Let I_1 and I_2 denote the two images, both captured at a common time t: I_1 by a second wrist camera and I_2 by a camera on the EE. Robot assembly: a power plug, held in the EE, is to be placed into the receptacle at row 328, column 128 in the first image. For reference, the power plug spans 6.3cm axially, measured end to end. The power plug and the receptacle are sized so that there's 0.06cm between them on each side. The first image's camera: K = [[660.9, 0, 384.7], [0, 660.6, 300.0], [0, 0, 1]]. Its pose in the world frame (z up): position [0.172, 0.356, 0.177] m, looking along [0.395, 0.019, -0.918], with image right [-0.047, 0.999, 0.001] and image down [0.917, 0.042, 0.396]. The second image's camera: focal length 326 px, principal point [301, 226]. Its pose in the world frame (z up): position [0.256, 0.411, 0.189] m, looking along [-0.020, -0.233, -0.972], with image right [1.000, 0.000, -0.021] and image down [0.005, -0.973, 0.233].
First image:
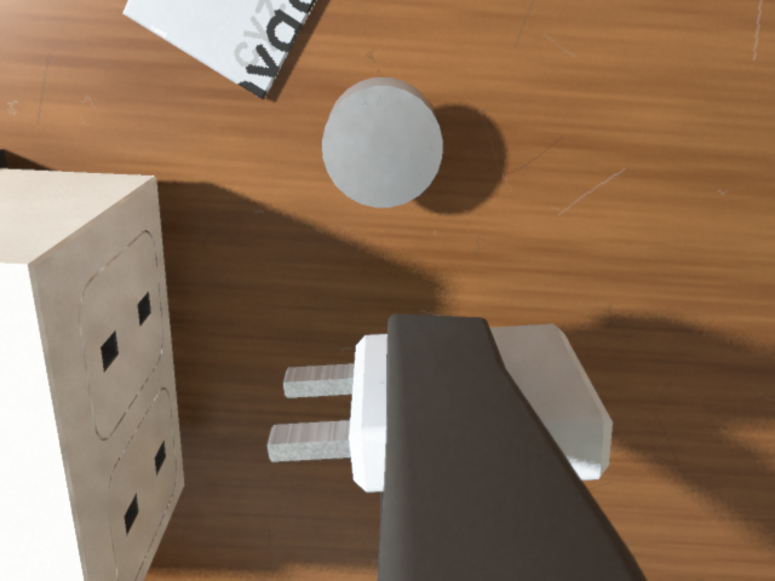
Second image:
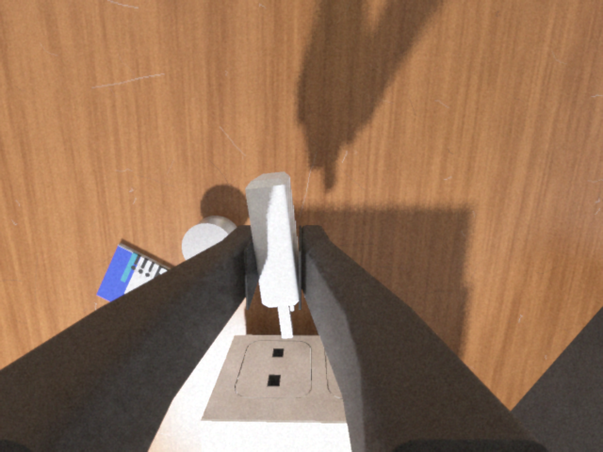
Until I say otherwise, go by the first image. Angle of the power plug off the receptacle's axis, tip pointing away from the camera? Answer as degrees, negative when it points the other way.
3.1
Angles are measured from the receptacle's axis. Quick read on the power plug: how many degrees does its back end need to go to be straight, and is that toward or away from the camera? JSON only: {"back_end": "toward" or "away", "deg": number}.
{"back_end": "away", "deg": 3.1}
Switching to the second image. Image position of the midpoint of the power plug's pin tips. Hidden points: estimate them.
[289, 320]
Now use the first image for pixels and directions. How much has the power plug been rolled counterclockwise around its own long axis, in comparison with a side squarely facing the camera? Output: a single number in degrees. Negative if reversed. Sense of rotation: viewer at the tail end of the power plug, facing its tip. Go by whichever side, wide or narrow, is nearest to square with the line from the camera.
33.4
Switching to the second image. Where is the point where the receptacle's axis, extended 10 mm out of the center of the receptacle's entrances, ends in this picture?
[275, 348]
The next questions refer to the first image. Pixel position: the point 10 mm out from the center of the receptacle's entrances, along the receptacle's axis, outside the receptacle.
[172, 330]
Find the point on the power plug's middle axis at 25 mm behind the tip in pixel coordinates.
[399, 403]
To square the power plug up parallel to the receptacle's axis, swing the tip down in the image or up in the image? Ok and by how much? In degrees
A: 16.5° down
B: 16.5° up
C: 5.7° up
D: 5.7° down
C
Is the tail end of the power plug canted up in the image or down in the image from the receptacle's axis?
Up
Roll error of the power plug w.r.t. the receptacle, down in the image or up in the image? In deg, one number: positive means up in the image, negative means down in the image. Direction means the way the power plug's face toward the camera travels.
-1.2
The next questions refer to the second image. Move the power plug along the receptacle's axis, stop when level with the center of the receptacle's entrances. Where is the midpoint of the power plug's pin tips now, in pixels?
[289, 392]
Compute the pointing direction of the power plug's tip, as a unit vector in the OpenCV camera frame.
[0.11, 0.97, 0.23]
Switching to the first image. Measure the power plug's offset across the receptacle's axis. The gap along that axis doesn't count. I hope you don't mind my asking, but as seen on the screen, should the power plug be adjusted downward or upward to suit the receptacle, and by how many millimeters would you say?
Upward, 16.4 mm
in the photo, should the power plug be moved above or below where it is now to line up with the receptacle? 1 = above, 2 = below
1
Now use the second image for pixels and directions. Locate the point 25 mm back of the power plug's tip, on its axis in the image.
[281, 266]
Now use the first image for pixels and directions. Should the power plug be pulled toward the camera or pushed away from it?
pushed
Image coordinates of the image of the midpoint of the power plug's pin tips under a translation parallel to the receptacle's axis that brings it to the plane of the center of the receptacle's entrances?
[99, 403]
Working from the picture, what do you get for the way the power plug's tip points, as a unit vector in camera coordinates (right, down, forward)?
[-1.00, 0.06, 0.02]
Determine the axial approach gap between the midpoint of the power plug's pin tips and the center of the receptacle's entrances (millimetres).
36.8
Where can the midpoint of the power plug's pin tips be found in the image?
[278, 410]
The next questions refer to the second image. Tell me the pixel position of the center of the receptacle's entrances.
[276, 365]
